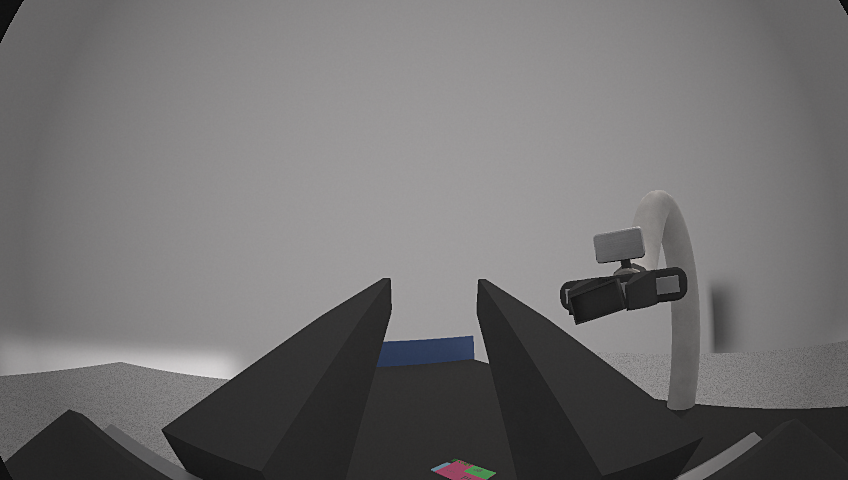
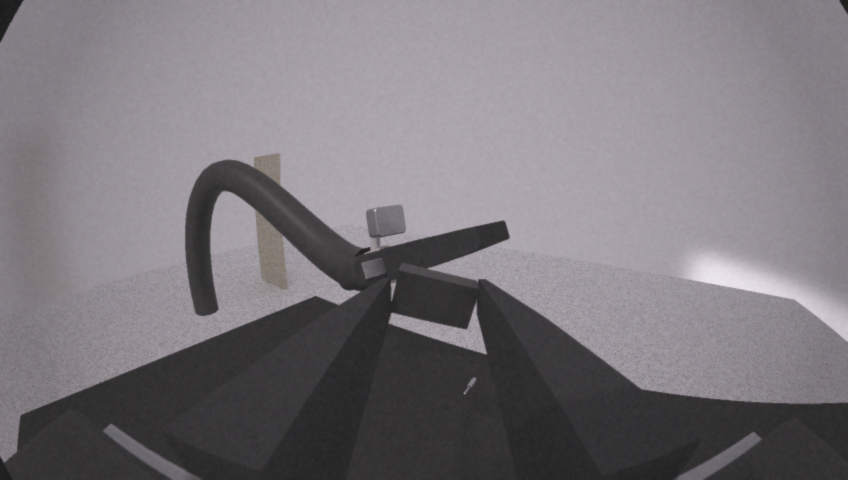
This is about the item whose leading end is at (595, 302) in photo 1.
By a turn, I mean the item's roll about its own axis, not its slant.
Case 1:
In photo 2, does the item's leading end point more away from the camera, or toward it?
Away

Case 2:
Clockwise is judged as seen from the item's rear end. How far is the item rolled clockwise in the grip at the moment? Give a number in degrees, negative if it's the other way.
13
